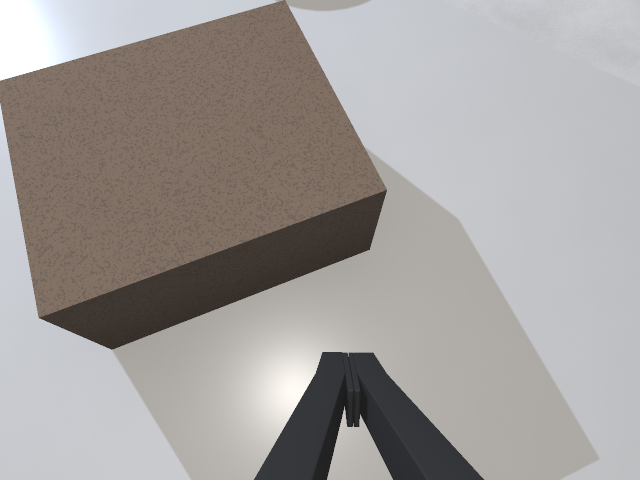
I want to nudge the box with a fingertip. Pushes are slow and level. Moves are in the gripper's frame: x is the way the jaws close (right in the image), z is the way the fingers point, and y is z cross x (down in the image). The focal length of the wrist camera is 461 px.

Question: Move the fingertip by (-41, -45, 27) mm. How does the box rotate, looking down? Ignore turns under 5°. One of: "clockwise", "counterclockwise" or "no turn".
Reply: no turn
